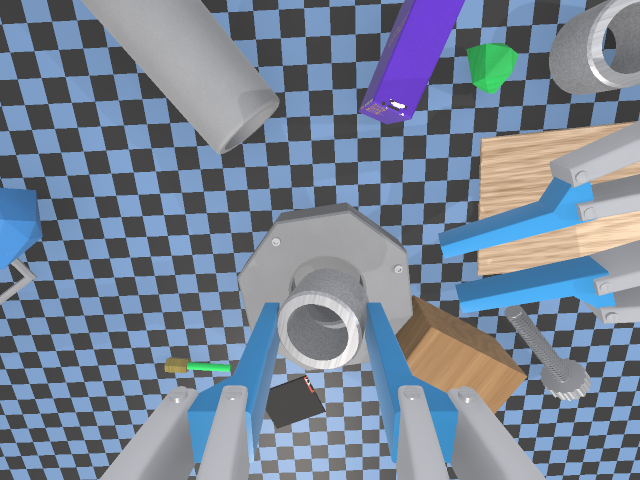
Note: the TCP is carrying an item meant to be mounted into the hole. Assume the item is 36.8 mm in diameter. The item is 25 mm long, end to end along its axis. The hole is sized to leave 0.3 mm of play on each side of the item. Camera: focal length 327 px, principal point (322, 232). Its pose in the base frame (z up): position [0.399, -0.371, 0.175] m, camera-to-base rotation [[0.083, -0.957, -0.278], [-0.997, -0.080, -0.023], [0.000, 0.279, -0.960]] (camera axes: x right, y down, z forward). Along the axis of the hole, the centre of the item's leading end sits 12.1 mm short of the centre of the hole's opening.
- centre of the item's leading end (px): (331, 304)
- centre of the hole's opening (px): (327, 291)
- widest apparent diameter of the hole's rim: 73 px
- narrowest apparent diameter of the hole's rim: 66 px
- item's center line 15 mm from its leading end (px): (323, 320)
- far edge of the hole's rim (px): (328, 323)
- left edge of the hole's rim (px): (291, 292)
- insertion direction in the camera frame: [0.00, -0.28, 0.96]
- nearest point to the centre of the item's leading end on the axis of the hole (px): (327, 302)
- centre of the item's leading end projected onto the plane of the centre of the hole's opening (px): (330, 292)
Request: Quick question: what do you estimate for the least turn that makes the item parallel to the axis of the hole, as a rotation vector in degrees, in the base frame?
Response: [15, 2, 0]
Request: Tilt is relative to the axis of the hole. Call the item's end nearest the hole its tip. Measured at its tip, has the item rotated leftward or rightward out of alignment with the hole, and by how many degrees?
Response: Rightward, 15°
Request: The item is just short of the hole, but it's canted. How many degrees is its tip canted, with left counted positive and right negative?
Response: -15°
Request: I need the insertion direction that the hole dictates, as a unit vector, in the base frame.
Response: [0.00, 0.00, -1.00]
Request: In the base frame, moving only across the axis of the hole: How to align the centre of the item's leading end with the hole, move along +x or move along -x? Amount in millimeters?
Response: 0.6 mm +x
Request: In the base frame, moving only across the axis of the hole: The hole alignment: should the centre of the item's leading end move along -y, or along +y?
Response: +y
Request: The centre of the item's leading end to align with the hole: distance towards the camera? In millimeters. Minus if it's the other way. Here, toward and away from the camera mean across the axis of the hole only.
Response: 0.8
